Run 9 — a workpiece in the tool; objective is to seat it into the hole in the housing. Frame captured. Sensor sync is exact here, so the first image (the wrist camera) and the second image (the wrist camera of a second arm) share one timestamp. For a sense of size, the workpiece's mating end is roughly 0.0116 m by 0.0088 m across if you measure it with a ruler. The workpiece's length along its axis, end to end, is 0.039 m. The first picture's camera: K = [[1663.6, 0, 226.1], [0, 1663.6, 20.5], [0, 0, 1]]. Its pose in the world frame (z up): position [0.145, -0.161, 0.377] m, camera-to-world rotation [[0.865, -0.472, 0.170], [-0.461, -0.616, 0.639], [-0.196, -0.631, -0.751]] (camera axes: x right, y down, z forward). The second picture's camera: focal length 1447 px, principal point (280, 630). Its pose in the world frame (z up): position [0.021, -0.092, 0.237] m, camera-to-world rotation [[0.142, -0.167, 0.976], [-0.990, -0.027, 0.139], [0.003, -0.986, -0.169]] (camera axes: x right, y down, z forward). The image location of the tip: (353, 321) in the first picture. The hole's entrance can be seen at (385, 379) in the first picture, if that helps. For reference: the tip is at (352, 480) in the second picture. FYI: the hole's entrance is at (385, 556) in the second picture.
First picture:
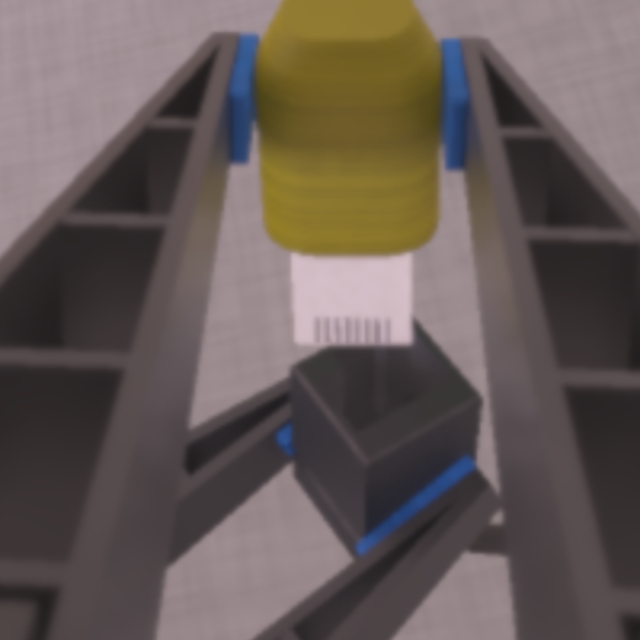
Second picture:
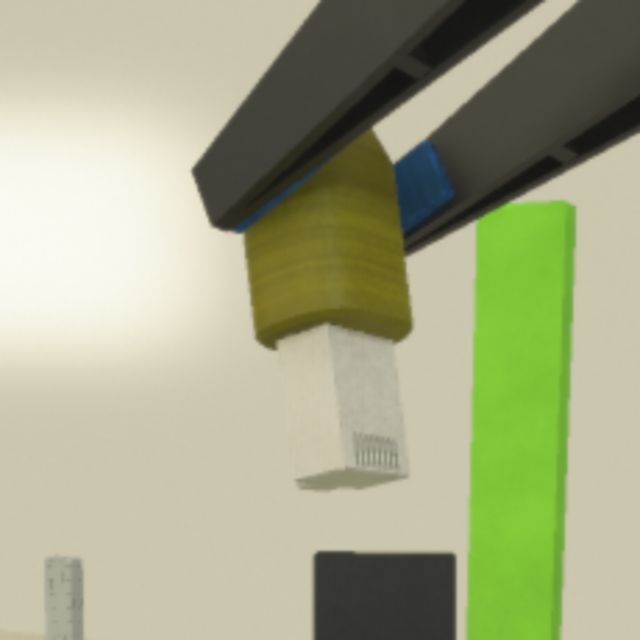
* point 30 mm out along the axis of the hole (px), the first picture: (393, 194)
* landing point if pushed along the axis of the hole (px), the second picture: (352, 555)
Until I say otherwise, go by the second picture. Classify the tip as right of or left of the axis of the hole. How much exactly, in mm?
left, 3.4 mm
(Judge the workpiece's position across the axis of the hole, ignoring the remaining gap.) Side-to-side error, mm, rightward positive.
-3.4 mm
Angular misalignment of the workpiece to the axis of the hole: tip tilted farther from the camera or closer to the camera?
closer
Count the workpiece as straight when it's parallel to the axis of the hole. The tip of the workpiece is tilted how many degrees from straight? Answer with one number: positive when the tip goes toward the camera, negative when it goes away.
+3°
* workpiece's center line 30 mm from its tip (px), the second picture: (319, 199)
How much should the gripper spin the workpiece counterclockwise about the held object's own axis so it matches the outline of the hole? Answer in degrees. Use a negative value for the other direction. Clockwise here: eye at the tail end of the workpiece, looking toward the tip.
35
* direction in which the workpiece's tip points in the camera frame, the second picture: [0.11, 0.99, -0.08]
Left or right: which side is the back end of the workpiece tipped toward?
Left
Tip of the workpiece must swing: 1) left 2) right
1
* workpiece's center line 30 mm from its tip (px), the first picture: (348, 91)
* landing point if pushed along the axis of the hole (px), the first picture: (352, 365)
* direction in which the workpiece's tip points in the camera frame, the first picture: [0.06, 0.81, 0.59]
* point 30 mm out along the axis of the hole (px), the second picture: (388, 270)
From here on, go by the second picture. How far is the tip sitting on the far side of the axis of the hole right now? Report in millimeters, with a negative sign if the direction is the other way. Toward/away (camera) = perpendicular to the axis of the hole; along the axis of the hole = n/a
-1.8
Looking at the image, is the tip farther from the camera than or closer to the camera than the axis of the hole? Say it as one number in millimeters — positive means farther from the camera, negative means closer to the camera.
-1.8
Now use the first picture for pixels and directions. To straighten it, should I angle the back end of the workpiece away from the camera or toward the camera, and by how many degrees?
Toward the camera, 8 degrees
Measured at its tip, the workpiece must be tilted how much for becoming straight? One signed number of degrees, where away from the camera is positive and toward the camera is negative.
+8°
